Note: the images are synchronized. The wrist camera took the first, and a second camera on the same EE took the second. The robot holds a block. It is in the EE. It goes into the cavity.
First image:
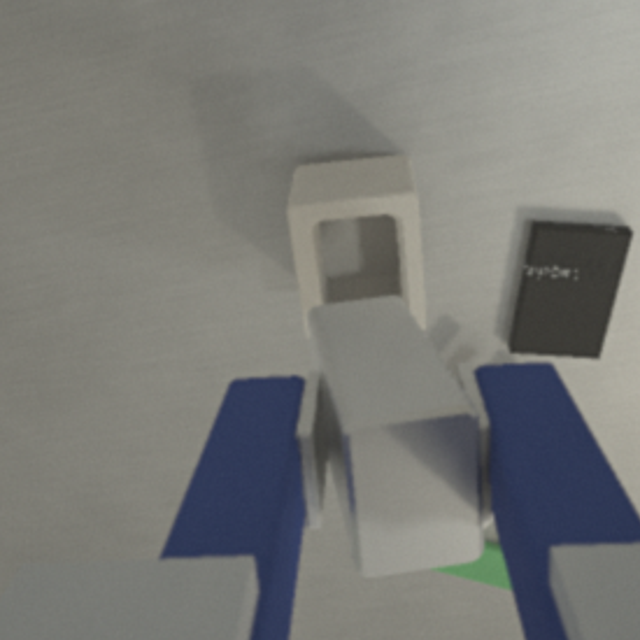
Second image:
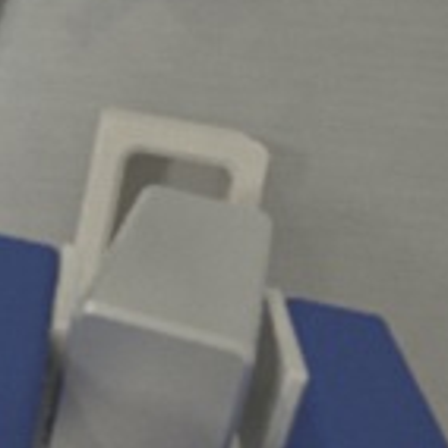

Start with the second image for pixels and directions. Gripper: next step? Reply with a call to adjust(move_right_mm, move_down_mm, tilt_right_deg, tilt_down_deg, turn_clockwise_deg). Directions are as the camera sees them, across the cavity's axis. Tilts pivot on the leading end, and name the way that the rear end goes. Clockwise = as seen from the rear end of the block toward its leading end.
adjust(0.0, 0.1, 11, -7, -2)
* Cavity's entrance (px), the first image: (358, 271)
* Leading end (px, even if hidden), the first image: (359, 361)
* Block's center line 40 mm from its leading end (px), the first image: (406, 472)
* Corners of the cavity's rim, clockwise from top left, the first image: (310, 224), (396, 215), (404, 316), (324, 323)
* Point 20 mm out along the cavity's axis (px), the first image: (359, 315)
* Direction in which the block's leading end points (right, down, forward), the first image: [-0.10, -0.34, 0.94]
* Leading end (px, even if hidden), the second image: (188, 278)
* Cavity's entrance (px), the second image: (167, 231)
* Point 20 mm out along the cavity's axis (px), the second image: (177, 255)
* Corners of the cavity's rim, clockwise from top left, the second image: (128, 149), (237, 170), (206, 311), (99, 291)
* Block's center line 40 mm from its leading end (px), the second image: (146, 407)
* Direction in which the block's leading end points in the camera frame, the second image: [0.23, -0.27, 0.94]
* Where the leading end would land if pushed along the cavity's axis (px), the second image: (167, 230)
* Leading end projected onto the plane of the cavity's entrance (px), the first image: (358, 272)
